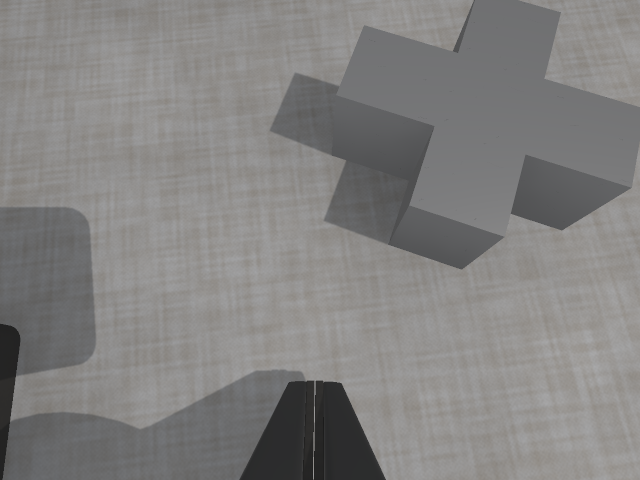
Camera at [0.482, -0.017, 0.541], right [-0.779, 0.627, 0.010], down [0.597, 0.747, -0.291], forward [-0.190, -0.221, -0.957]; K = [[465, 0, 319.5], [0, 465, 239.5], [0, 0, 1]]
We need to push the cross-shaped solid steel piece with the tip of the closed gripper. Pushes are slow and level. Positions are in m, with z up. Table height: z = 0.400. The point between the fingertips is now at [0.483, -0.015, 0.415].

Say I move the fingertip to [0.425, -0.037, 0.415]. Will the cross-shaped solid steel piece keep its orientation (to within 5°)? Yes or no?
Yes

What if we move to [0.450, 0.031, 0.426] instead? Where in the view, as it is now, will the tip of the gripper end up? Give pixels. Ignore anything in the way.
[556, 464]

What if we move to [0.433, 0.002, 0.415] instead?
[498, 319]

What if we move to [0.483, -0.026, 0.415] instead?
[290, 357]
